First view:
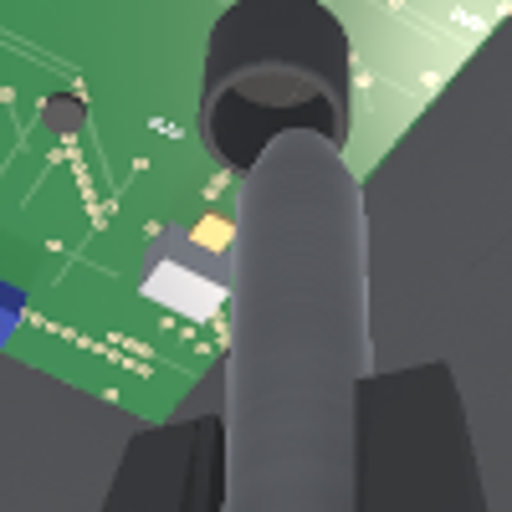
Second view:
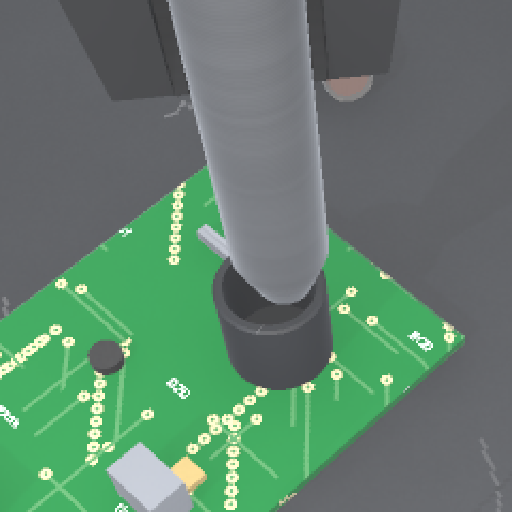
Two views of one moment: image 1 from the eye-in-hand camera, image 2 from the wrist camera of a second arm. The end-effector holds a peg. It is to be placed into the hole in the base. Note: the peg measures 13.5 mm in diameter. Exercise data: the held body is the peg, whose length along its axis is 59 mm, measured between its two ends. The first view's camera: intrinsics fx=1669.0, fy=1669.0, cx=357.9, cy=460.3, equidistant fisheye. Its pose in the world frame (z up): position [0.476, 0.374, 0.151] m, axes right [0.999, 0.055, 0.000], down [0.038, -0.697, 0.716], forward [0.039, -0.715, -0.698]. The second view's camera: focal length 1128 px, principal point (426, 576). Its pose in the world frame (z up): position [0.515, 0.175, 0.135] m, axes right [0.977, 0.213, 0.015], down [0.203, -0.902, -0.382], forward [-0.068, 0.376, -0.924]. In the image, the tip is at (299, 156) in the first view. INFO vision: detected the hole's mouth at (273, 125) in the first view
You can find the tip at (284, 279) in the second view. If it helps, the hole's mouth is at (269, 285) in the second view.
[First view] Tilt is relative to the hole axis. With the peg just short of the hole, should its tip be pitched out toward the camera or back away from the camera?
Back away from the camera
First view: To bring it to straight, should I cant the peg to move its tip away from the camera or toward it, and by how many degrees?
Tip away from the camera, 4°
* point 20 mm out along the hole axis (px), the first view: (265, 238)
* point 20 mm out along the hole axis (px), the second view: (251, 189)
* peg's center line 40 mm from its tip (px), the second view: (249, 74)
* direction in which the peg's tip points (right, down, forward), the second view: [-0.03, 0.31, 0.95]
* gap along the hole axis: 4 mm
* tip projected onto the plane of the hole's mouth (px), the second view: (287, 296)
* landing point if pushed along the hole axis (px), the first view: (300, 136)
